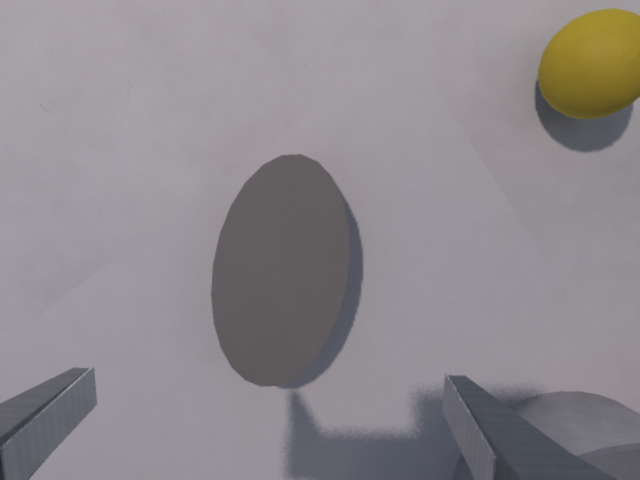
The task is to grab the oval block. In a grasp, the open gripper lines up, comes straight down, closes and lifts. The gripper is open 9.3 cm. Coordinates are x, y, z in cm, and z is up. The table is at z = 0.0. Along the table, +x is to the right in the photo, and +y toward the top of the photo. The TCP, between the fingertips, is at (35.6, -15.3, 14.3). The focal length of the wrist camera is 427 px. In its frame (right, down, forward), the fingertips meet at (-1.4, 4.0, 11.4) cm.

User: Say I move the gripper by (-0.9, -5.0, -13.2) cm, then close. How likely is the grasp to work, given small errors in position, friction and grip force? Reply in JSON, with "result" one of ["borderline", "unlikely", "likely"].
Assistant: {"result": "borderline"}

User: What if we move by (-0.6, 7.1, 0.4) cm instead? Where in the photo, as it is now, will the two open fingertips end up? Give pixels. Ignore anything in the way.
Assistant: (32, 109) and (438, 116)

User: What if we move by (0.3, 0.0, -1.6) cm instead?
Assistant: (131, 358) and (437, 364)

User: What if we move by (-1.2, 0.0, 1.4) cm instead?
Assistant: (15, 416) and (410, 424)

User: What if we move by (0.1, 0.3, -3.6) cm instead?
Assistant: (150, 324) and (416, 329)
